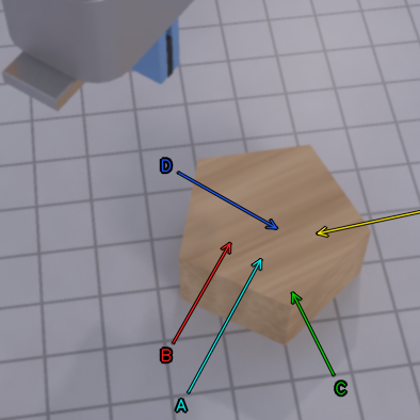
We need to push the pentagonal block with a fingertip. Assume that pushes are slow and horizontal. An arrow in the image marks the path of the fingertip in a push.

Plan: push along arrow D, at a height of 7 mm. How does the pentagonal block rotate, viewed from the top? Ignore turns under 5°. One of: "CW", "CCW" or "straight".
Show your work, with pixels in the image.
The push goes from (178, 172) to (276, 227).
In the image, it goes mostly right.
The center of mass is at (267, 239). Projected to the push's height, it's at (266, 251).
The push's line passes above the center of mass.
Pushing right, above the center of mass, turns it clockwise.
Answer: CW
